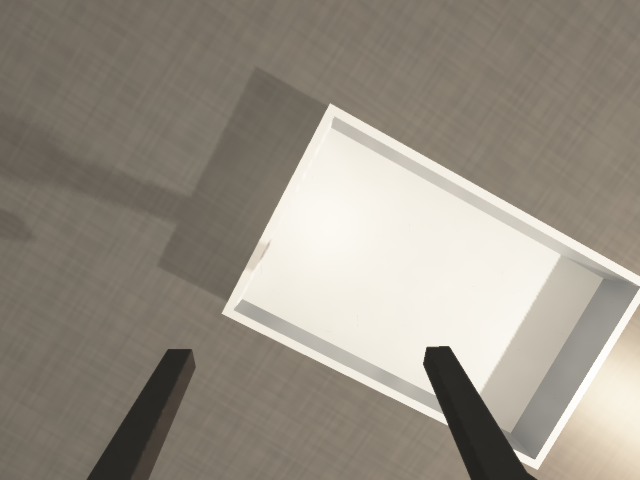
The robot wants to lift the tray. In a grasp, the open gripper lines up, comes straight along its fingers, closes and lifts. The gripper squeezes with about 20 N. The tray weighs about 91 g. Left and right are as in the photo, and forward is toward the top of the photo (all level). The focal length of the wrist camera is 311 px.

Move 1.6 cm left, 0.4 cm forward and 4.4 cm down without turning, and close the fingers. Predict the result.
It's held firmly, and lifts cleanly.

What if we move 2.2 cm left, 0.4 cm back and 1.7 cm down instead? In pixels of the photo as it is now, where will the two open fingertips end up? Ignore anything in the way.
[156, 350] and [359, 348]

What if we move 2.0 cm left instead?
[141, 359] and [374, 356]
